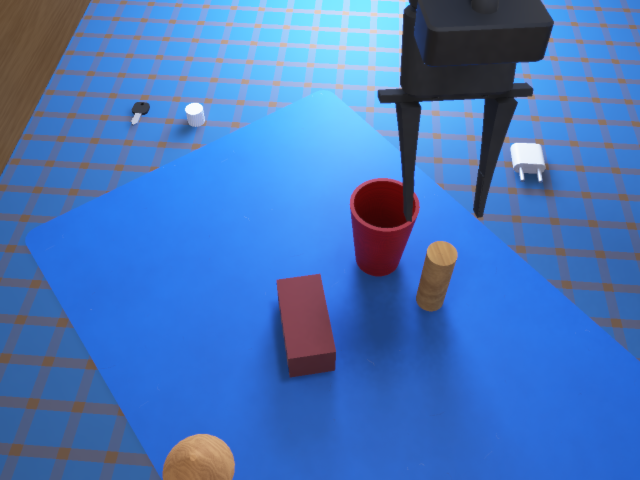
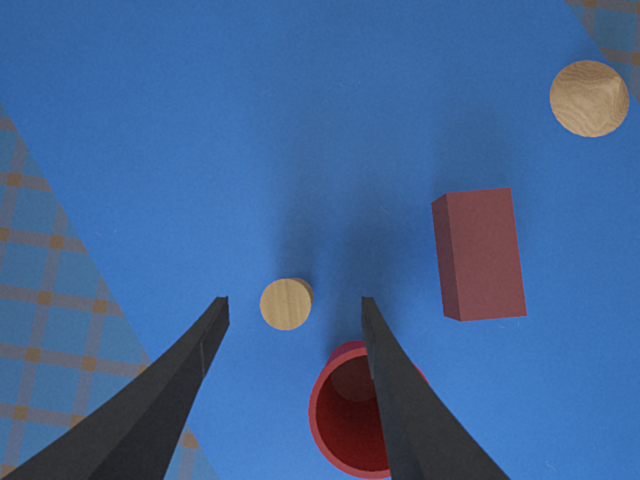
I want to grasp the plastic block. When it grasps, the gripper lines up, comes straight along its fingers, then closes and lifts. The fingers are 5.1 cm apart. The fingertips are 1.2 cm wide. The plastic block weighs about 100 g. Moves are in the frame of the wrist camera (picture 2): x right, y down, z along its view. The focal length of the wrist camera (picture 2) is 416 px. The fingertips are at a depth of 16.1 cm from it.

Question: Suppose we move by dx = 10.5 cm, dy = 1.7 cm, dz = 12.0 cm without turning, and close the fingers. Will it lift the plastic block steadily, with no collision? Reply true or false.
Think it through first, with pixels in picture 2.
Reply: Open fingertips: (423, 304) and (499, 305)
Their height above the table: 0.4 cm
Way in: a finger hits the plastic block at (520, 316).
Answer: false

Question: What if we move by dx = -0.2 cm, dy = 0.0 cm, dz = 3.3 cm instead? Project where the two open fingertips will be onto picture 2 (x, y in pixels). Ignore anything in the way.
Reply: (240, 298) and (350, 298)

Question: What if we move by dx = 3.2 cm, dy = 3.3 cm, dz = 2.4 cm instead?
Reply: (313, 374) and (428, 375)

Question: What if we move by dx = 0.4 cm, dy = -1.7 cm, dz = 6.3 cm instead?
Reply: (262, 259) and (357, 259)

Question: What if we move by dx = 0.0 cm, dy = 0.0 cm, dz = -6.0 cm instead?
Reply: (174, 352) and (386, 352)
